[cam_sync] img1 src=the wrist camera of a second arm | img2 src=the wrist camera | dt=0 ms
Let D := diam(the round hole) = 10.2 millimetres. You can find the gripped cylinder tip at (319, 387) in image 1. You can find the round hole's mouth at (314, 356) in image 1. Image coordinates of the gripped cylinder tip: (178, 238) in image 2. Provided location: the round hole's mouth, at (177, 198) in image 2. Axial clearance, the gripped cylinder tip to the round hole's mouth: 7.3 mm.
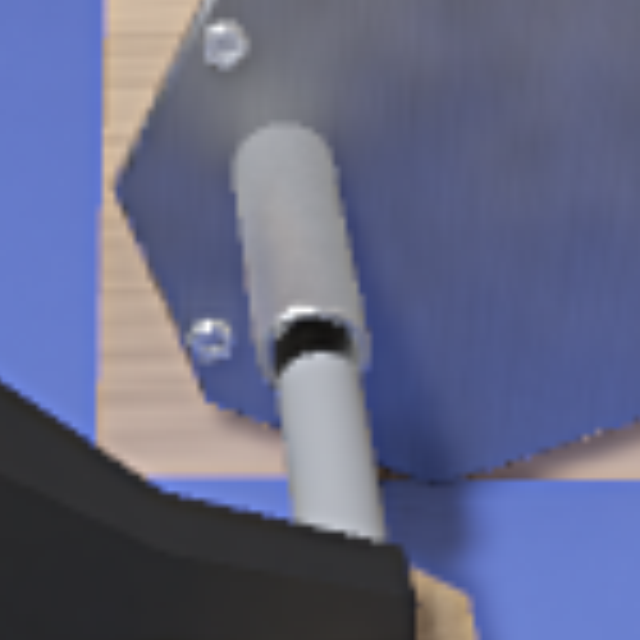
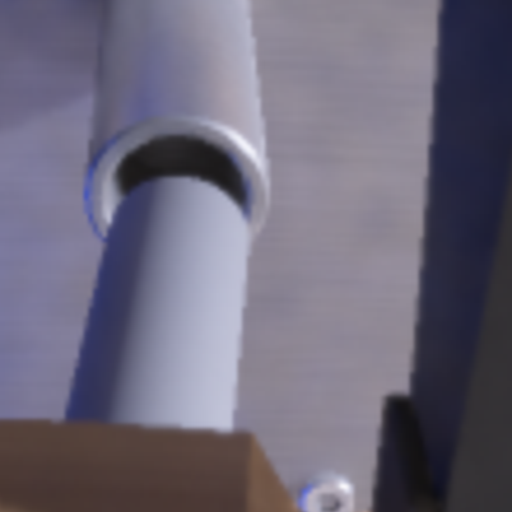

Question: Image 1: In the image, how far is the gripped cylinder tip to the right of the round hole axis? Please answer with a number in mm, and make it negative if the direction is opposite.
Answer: 0
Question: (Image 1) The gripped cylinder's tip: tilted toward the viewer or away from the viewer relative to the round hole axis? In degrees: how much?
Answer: toward, 4 degrees
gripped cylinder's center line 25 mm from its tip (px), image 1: (338, 518)
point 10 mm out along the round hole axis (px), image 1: (321, 400)
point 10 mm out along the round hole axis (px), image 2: (177, 253)
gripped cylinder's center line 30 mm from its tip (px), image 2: (144, 448)
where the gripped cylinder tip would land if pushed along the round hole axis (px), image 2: (178, 198)
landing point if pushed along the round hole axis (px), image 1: (314, 356)
